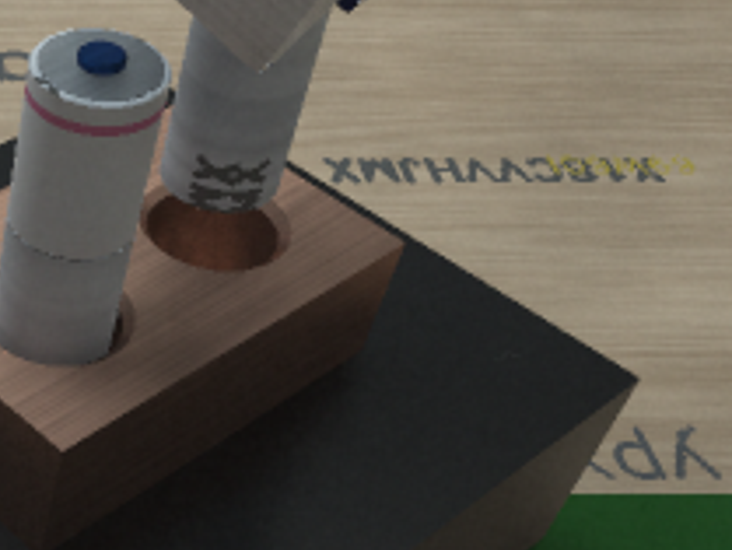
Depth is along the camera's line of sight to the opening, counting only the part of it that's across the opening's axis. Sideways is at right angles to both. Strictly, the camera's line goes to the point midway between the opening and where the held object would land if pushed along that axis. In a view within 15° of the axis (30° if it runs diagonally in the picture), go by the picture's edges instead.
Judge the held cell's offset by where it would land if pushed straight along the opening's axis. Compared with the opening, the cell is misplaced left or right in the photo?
Left
